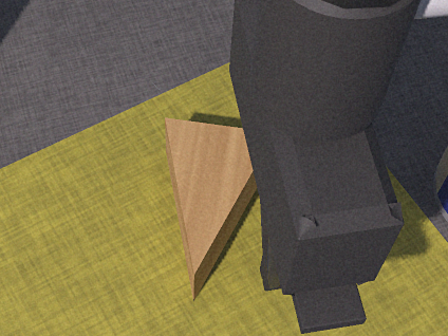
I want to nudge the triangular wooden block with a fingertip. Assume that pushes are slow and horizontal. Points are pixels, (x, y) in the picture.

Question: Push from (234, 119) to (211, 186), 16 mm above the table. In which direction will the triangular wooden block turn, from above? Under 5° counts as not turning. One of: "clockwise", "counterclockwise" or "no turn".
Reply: no turn
